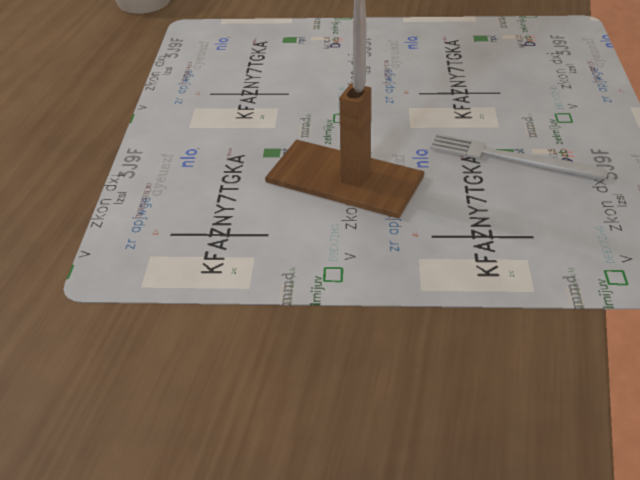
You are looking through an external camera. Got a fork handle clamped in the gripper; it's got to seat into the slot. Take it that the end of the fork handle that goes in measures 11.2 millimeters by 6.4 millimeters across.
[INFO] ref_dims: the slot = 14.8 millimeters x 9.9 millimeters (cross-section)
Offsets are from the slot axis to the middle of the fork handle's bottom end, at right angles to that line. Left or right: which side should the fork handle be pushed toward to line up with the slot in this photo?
left
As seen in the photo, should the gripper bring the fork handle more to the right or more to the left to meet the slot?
It should bring it more to the left.
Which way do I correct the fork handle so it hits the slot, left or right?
left
